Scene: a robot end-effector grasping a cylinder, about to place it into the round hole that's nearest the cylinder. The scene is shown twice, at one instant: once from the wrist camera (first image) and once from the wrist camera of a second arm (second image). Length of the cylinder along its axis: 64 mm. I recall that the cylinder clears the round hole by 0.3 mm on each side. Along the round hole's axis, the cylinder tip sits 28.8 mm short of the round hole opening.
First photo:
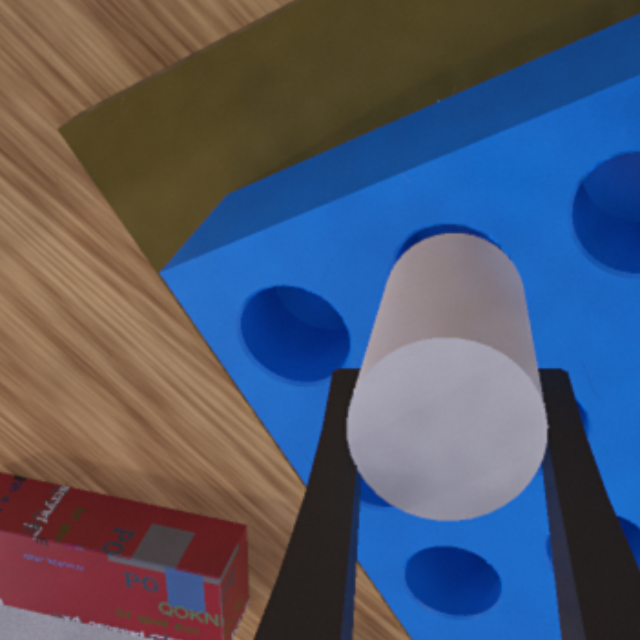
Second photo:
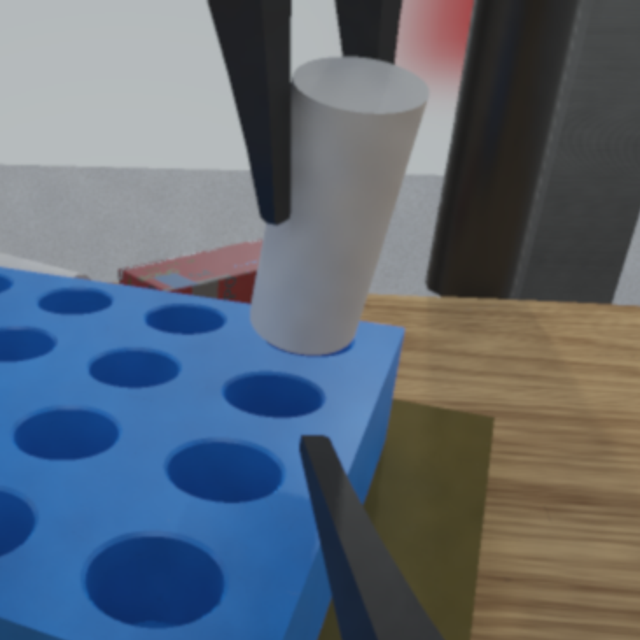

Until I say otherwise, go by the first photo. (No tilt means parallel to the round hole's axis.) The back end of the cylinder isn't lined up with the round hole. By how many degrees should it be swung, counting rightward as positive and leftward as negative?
-4°

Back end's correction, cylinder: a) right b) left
b

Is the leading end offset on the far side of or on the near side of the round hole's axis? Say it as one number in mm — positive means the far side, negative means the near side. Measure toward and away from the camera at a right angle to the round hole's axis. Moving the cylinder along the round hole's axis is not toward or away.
-13.4

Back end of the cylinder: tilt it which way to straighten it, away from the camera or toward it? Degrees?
Away from the camera, 16°

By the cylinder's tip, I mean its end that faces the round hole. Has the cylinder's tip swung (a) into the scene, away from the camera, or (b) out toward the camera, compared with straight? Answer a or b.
a
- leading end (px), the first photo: [454, 301]
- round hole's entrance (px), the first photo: [452, 281]
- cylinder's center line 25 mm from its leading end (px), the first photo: [452, 342]
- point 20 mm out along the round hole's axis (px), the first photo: [436, 327]
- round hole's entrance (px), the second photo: [273, 393]
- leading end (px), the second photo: [302, 320]
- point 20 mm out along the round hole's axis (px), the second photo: [279, 331]
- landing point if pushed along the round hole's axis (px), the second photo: [292, 414]
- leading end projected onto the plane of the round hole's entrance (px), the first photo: [476, 237]

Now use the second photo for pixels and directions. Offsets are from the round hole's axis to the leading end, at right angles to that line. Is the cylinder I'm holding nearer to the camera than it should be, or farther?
It's nearer than it should be.

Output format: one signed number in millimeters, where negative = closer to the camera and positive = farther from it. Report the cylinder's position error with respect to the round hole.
-12.1
